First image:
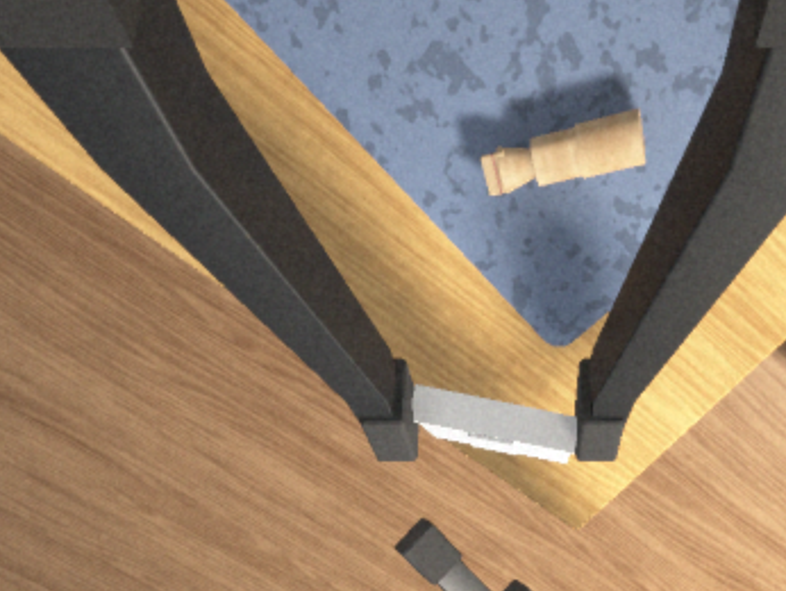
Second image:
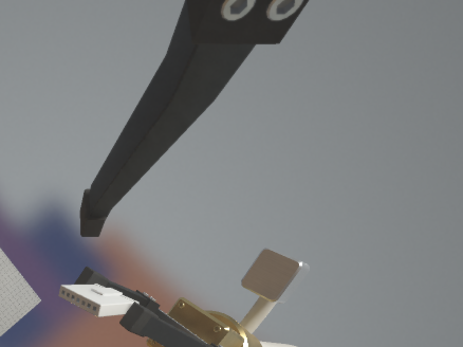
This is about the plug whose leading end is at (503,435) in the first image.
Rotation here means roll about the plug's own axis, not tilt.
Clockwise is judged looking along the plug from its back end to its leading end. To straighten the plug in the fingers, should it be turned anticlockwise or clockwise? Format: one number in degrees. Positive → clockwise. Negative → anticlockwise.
-11.3
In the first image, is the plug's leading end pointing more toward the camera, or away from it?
Away
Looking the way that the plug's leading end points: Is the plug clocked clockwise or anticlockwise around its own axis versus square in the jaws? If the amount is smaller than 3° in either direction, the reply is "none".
Clockwise
